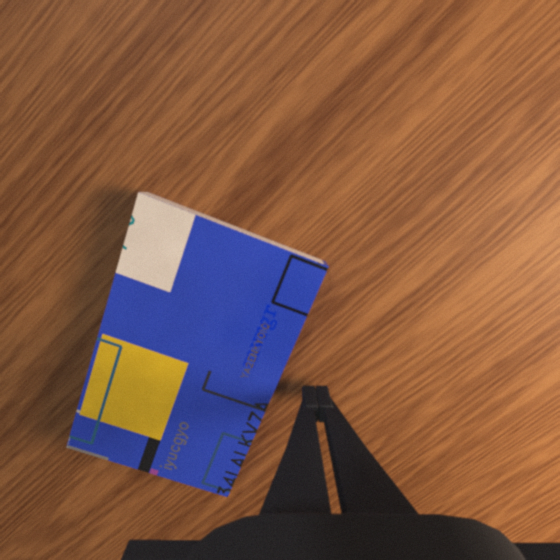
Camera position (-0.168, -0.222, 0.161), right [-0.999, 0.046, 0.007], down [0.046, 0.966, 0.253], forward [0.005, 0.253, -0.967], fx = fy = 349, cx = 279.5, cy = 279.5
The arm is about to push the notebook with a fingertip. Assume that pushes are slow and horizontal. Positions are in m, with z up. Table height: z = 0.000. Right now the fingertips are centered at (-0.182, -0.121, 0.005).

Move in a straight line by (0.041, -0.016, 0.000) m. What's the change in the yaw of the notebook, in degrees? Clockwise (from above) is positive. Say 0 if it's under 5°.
0
